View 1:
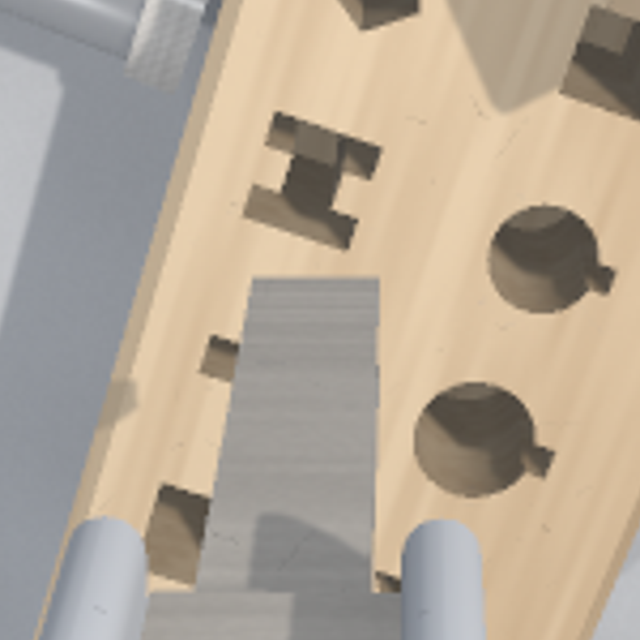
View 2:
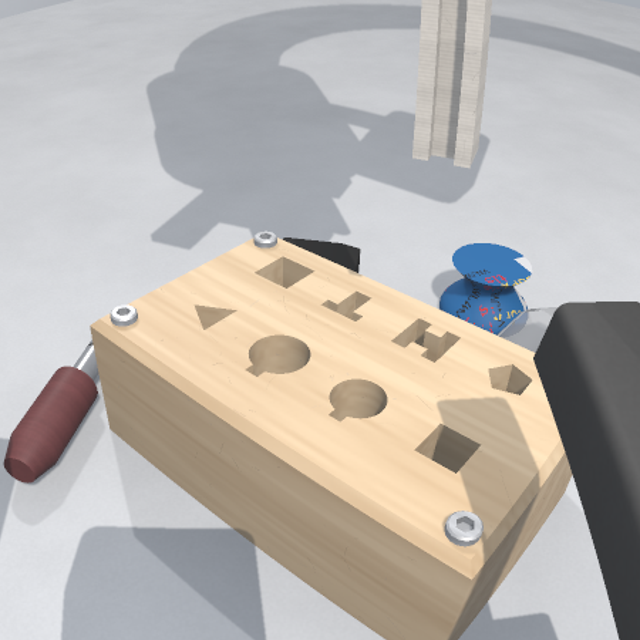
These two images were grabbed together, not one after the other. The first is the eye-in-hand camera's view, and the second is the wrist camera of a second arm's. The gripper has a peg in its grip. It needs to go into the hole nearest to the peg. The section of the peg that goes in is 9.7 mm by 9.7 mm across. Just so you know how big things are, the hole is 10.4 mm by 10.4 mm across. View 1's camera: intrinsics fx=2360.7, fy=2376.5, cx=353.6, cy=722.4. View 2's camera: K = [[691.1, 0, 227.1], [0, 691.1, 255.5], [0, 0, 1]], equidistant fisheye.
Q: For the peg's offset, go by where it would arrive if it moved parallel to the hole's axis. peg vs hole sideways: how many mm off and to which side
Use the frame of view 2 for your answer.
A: 0.8 mm, left
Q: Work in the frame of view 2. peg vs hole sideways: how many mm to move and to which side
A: 0.8 mm, right
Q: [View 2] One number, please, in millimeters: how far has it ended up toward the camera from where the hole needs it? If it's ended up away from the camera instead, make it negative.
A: +1.8 mm
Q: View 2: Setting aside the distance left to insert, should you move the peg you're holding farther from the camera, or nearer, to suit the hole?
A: Farther
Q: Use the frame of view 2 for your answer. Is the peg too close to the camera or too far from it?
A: Too close
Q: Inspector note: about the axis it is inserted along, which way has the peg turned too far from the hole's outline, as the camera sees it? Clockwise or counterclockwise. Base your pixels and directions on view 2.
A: counterclockwise
